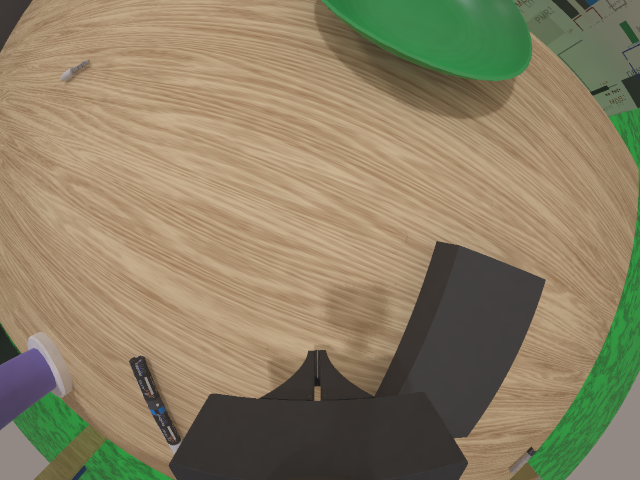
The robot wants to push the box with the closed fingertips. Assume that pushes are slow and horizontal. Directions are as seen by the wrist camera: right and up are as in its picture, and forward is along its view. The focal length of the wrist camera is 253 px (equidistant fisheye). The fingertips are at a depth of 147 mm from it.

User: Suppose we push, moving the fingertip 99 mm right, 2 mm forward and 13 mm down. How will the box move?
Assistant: It slides along with almost no turn.
